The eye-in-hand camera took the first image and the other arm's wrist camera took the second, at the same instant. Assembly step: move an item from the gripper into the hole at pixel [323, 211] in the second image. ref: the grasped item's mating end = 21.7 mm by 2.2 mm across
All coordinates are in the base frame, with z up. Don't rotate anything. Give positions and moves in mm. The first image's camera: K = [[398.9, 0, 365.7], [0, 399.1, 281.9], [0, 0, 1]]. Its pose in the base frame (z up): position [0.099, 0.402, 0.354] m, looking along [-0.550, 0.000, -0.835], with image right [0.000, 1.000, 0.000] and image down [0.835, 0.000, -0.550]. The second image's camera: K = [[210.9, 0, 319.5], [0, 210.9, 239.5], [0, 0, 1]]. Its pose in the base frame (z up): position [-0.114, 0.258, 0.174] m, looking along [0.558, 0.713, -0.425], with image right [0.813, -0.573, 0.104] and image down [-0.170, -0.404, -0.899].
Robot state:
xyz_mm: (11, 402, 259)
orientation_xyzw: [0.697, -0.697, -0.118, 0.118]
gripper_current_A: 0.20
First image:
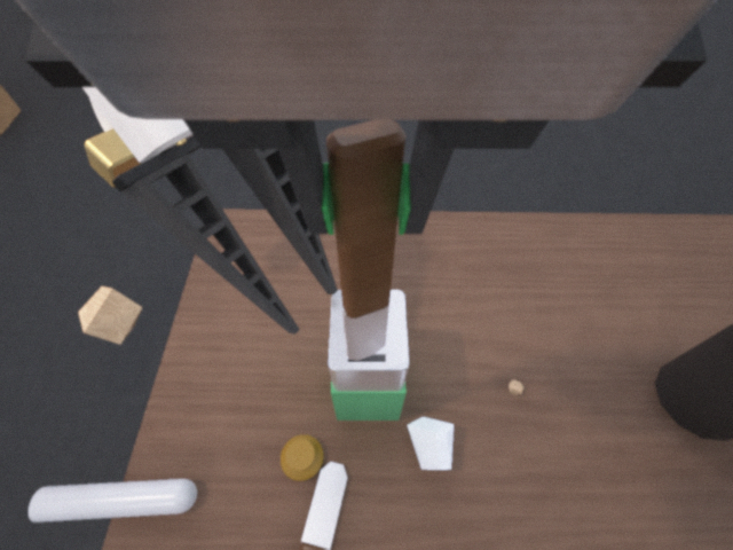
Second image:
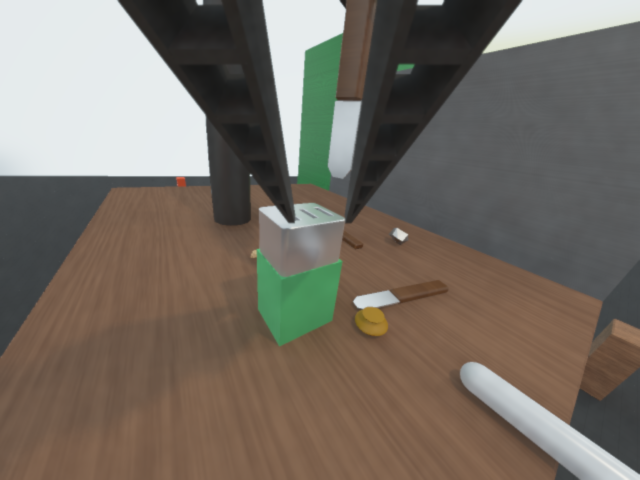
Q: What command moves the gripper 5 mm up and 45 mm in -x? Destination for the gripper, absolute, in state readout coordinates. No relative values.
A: (-34, 402, 264)
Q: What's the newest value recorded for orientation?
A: [0.697, -0.697, -0.118, 0.118]
